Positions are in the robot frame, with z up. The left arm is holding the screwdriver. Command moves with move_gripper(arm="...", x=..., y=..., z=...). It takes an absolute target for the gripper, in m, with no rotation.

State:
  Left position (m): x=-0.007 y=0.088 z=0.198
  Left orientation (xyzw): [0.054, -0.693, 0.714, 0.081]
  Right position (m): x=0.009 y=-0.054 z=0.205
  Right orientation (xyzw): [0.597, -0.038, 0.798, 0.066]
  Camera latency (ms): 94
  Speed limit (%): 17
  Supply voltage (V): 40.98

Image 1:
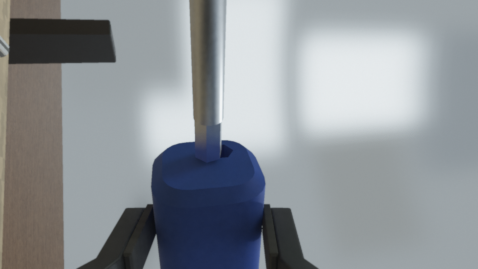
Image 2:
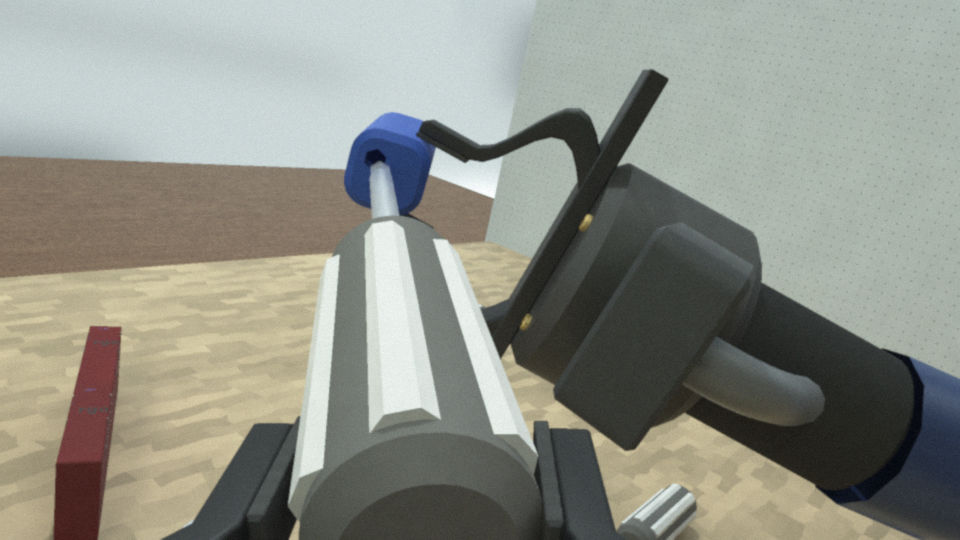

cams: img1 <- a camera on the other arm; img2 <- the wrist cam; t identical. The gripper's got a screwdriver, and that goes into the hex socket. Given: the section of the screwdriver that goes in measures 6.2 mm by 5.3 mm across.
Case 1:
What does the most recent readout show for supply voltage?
40.98 V
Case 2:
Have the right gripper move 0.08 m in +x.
move_gripper(arm="right", x=0.089, y=-0.054, z=0.205)
